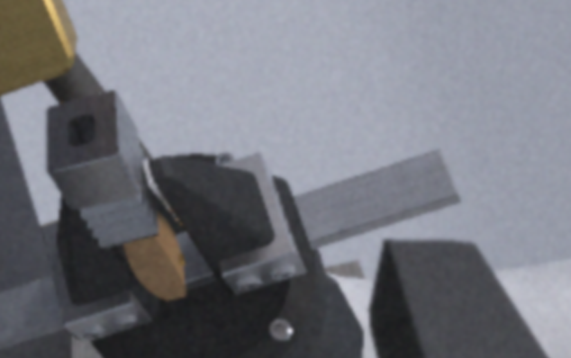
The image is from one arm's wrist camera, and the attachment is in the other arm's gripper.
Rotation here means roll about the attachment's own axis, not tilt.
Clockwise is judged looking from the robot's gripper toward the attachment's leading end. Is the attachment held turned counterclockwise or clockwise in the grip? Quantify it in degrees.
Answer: 7° counterclockwise

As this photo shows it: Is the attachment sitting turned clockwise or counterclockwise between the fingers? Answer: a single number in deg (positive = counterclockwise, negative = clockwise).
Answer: -7

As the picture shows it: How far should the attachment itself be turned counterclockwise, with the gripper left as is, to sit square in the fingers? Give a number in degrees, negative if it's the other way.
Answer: 7

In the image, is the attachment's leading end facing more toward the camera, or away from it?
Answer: toward

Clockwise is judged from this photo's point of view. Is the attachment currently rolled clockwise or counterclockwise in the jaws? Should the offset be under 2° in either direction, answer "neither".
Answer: clockwise
